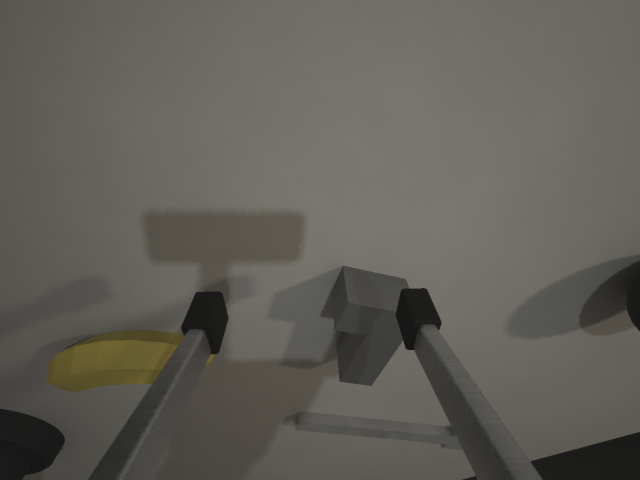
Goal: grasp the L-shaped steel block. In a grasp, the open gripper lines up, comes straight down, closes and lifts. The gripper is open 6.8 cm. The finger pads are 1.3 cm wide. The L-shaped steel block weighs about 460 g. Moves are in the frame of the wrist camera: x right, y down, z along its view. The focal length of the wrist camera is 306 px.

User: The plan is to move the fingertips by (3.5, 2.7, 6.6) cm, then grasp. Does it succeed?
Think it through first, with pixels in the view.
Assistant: Open fingertips: (316, 326) and (427, 324)
Their height above the table: 1.7 cm
Way in: clear.
The fingers overlap it by 1.3 cm from their tips.
Width at the pads: 2.7 cm
Once gripped, the pads press on it about 15° from head-on.
Weight: about 460 g
Center of mass: (368, 325), 0.5 cm horizontally from the middle of where it's gripped
The pads can hold that.
Answer: Yes

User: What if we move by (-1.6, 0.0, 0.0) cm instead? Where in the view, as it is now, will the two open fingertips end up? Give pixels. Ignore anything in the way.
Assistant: (184, 305) and (357, 302)

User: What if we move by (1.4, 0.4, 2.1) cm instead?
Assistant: (271, 304) and (416, 301)
